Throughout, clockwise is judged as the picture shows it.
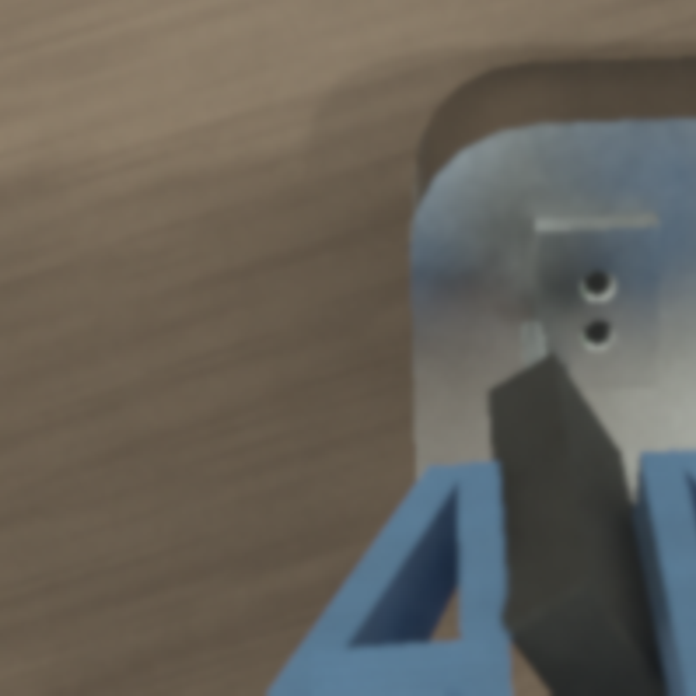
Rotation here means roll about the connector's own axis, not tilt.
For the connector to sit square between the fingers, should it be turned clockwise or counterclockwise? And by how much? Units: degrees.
31° clockwise
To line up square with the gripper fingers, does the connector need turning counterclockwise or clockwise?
Clockwise
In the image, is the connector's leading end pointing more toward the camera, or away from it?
Away
